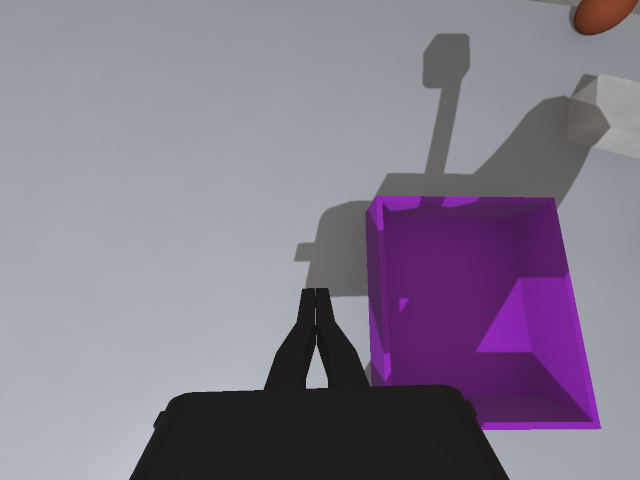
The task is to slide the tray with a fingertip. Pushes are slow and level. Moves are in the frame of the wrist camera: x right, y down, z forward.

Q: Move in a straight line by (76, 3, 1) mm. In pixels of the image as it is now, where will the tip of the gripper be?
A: (426, 304)

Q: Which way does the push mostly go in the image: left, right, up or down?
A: right

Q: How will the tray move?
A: It slides along with almost no turn.
